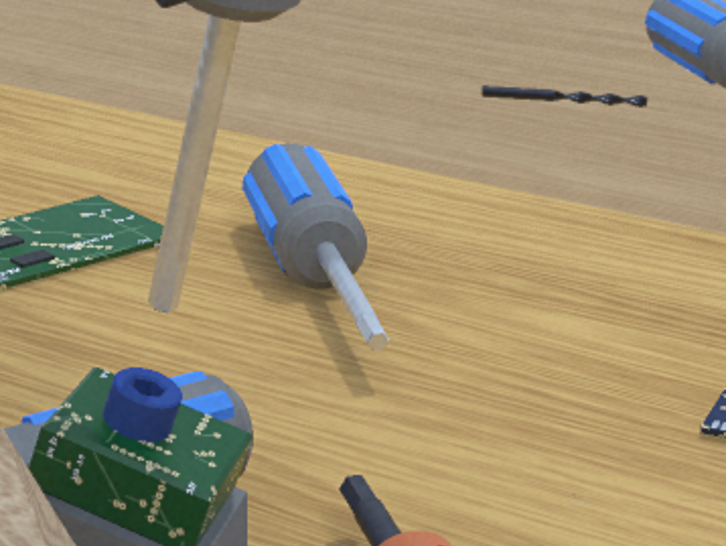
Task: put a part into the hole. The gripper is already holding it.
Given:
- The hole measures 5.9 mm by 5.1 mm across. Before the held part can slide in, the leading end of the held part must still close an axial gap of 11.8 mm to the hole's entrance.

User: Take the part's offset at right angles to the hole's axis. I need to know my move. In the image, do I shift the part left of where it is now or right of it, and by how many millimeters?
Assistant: Right of it, 2.0 mm
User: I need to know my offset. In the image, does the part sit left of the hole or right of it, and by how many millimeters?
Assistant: Left of it, 2.0 mm
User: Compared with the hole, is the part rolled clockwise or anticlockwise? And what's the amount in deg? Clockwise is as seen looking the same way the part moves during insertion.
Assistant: Hard to tell from this view: probably between 29° clockwise and 2° anticlockwise. A closer look or another angle would help.
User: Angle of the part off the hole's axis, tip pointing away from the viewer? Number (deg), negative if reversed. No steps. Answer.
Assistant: 1
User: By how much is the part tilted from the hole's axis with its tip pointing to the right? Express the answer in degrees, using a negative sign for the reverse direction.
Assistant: 5
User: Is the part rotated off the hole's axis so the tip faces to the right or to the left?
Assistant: Right
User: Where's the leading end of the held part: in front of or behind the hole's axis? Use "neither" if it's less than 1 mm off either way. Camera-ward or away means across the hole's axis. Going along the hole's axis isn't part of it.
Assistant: Behind
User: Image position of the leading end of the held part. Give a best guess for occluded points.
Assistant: (162, 306)
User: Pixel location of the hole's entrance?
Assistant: (148, 386)
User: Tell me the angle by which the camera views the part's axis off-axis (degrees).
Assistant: 62°
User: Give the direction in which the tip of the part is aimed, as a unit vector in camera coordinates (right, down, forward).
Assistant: [-0.20, 0.86, 0.47]
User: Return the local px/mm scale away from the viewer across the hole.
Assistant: 3.0
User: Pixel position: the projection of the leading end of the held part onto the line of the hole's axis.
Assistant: (168, 325)
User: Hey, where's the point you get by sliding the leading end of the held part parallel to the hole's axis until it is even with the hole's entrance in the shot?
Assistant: (142, 365)
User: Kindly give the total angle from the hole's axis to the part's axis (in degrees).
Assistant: 5°
